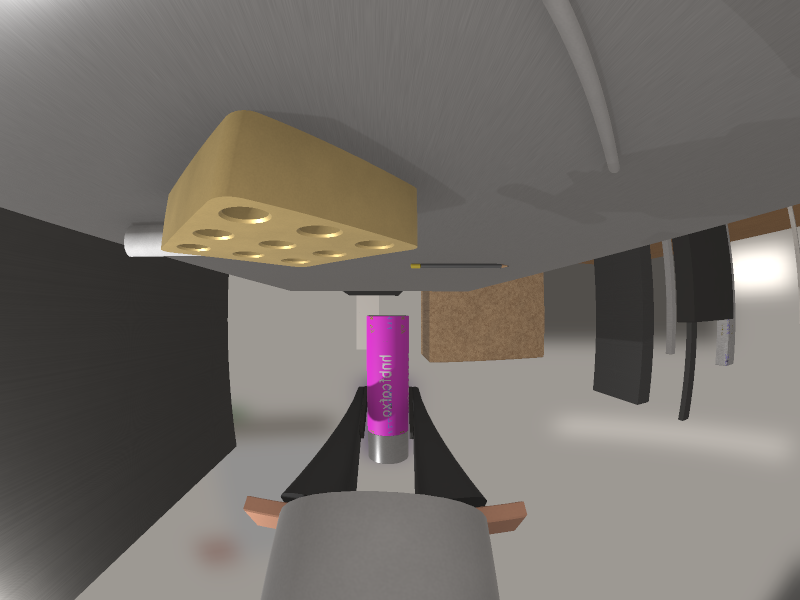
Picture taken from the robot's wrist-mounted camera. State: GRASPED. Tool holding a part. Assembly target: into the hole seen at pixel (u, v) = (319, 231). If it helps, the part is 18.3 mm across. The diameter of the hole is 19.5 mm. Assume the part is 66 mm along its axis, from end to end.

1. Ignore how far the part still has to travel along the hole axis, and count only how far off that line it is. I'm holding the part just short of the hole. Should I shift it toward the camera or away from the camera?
I should shift it away from the camera.
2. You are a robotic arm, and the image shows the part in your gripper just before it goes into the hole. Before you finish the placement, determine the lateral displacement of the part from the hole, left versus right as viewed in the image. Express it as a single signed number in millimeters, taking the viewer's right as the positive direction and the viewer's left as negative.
+31 mm
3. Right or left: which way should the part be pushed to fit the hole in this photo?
It should be pushed to the left.
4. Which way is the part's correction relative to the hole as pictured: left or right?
Left
